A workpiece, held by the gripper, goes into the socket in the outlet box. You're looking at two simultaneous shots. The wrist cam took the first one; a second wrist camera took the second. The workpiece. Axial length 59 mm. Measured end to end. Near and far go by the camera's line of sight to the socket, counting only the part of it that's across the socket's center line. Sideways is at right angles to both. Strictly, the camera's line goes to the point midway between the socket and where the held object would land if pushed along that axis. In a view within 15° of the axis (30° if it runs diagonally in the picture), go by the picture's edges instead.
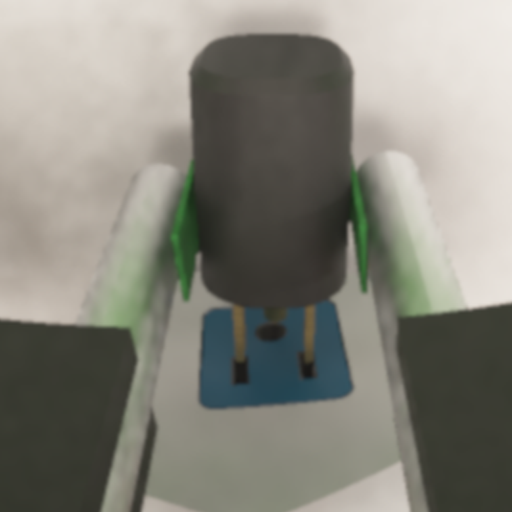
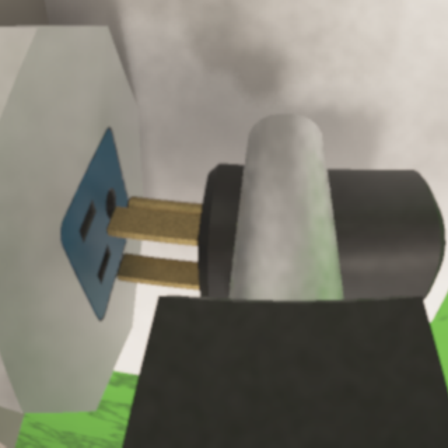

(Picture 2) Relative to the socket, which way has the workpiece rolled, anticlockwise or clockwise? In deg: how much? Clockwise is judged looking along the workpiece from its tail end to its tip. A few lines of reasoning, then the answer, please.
Across its tip, its midline runs from (111, 256) to (131, 199)
Matched to the socket, that would run from (111, 257) to (131, 197)
So it's rolled about 4° clockwise
=> 4 degrees clockwise
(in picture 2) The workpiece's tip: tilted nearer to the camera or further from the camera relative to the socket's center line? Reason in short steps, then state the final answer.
If it were straight, the workpiece would be seen about 72° from end-on
It's seen about 75° from end-on
Its tail end leans 75 - 72 = 3° further from the camera, so its tip points nearer to the camera
=> nearer
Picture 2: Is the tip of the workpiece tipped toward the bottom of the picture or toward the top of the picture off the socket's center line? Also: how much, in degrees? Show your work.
Tip at (121, 226)
50 mm back along its center line: (378, 240)
If it were straight, that would be at (381, 229)
The difference has a component of 11.2 px toward the bottom of the picture
At about 4.99 px/mm, that's 11.2 / 4.99 = 2.2 mm
Its tail end leans asin(2.2 / 50) = 3° that way, so its tip points toward the top of the picture
=> 3 degrees up
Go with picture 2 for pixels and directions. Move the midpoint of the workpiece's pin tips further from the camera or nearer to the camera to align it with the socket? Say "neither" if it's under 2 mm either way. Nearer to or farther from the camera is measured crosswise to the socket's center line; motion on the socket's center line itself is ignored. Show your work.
Picture 2: tip at (121, 226), socket at (103, 224)
Picture 1: tip at (275, 335), socket at (272, 350)
Let g be the gap along the axis, d the offset away from picture 2's camera, and s the offset downward in picture 2
s ≈ 0.0 mm
In picture 2 it looks 3.6 mm out along the axis: 0.94 g + 0.35 d = 3.6
In picture 1 it looks 0.9 mm across the axis (right is positive): 0.77 d + 0.64 s = 0.9
Solving: g = 3.4 mm, d = 1.2 mm
=> neither
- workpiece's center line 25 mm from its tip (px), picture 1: (273, 233)
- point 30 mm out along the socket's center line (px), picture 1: (258, 229)
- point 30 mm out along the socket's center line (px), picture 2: (257, 233)
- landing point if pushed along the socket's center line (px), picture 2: (105, 224)
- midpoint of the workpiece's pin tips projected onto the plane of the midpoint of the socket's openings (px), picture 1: (276, 347)
